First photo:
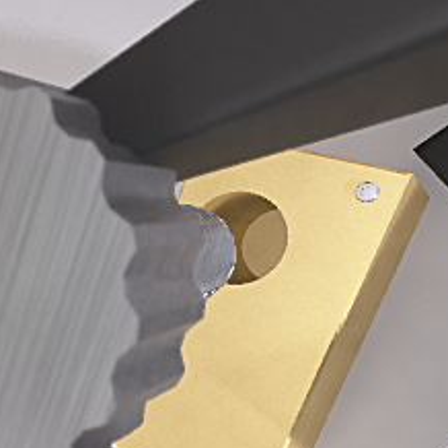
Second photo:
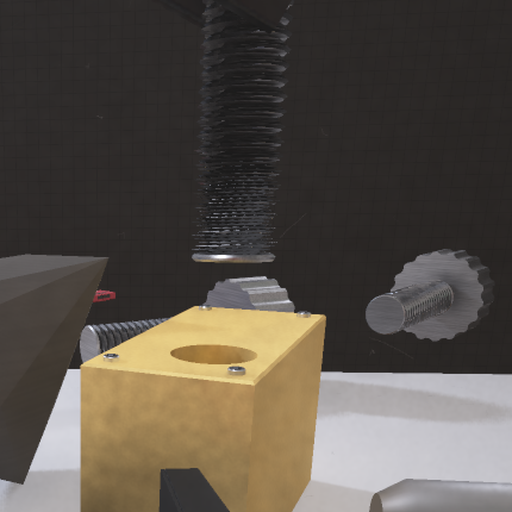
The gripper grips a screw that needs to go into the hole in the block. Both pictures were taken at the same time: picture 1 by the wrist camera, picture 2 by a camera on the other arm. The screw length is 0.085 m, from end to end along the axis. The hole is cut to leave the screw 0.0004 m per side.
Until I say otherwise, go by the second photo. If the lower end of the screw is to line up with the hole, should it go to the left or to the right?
left

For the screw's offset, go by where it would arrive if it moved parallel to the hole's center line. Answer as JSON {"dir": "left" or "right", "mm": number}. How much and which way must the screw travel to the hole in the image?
{"dir": "left", "mm": 3.3}

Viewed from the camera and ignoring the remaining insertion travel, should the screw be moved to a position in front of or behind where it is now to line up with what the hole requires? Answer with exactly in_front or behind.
in_front

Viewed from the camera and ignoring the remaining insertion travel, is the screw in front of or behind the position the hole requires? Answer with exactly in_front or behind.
behind

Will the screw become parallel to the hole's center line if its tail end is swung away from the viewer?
no
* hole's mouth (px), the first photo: (235, 238)
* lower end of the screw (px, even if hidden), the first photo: (185, 253)
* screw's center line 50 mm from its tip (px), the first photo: (72, 268)
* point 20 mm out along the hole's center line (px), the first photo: (207, 233)
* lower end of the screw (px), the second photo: (232, 260)
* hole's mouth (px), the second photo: (213, 354)
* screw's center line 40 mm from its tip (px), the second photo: (243, 79)
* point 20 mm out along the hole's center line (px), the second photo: (217, 270)
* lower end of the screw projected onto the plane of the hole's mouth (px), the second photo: (227, 350)
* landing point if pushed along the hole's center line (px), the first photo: (217, 256)

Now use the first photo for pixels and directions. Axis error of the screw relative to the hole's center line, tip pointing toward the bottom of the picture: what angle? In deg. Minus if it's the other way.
-4.3

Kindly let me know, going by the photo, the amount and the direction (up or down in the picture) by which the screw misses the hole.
Down, 4.6 mm

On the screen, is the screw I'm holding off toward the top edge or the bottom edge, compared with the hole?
bottom
